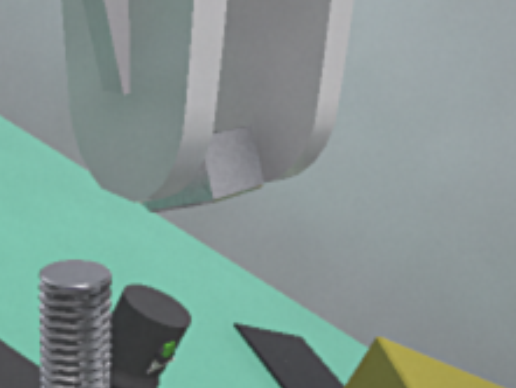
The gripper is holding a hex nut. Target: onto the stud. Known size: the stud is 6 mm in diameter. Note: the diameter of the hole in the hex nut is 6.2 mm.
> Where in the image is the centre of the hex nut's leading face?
x=201, y=198

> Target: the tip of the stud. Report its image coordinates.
x=75, y=271

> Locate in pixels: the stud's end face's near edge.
x=71, y=285

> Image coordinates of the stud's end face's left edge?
x=38, y=270

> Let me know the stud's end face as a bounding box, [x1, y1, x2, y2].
[38, 259, 112, 285]

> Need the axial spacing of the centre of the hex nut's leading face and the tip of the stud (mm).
5.0

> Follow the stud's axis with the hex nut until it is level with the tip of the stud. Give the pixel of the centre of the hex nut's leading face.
x=198, y=254

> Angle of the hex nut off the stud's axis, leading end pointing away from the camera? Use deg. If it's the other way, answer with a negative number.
-10

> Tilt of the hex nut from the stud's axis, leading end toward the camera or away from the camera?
toward

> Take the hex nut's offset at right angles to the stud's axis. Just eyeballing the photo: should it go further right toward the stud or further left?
It should go further left.

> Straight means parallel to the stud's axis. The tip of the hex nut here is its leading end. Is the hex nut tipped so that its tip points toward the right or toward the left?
Its tip points toward the right.

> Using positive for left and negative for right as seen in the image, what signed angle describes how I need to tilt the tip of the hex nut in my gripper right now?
14°

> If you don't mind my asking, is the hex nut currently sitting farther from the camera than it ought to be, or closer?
farther

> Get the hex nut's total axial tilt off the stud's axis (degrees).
17
